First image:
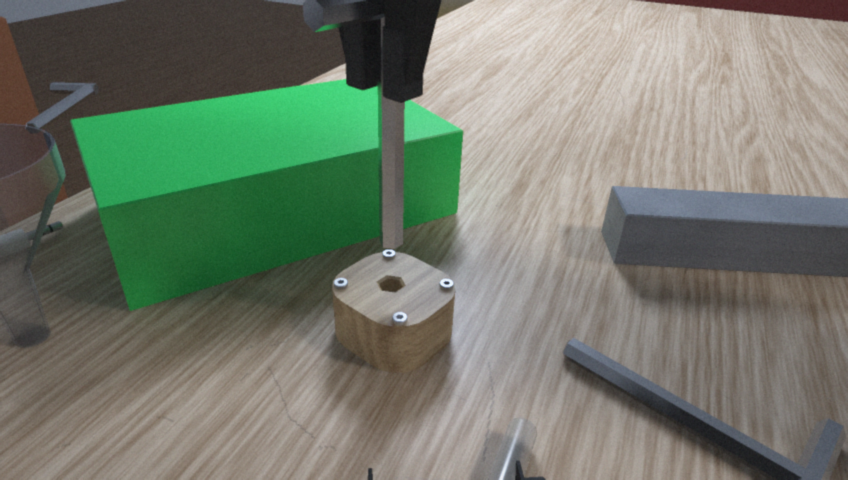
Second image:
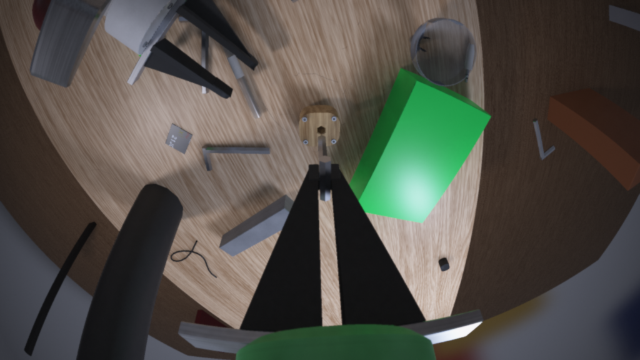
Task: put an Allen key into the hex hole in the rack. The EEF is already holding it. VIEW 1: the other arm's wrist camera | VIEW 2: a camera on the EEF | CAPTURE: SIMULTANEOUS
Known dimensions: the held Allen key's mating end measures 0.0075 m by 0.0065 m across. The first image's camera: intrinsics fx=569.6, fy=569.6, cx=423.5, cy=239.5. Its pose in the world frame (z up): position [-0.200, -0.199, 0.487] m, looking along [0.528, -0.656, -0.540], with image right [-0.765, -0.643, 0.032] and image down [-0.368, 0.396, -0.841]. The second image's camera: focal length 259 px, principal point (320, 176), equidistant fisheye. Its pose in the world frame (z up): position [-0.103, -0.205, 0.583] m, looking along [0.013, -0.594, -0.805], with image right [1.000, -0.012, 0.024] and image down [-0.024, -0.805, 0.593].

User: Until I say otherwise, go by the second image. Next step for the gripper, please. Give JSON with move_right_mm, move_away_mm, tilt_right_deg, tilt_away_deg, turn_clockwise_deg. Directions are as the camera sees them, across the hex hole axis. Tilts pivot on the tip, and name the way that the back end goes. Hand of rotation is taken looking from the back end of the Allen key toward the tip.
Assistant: {"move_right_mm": 0.0, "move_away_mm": 0.0, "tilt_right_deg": 0, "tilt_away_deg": 0, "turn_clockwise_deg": 0}
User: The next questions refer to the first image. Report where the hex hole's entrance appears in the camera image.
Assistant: (391, 283)
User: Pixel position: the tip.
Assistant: (391, 243)
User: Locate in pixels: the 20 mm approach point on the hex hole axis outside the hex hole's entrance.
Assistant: (391, 232)
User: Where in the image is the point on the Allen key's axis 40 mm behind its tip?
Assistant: (391, 122)
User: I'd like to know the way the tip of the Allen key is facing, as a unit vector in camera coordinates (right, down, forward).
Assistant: [-0.03, 0.84, 0.54]
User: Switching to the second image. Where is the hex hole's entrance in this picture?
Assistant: (321, 130)
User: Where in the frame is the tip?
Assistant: (321, 138)
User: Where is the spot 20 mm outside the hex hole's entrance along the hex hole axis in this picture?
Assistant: (321, 140)
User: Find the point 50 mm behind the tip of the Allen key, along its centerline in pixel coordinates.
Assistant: (323, 172)
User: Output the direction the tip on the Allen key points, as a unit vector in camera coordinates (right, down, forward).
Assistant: [-0.02, -0.59, 0.80]
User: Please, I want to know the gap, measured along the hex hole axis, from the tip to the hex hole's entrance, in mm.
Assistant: 15.7 mm
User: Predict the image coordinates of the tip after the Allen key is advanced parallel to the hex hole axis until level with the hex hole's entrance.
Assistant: (321, 130)
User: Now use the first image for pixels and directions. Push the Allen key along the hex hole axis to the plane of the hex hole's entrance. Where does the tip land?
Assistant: (391, 283)
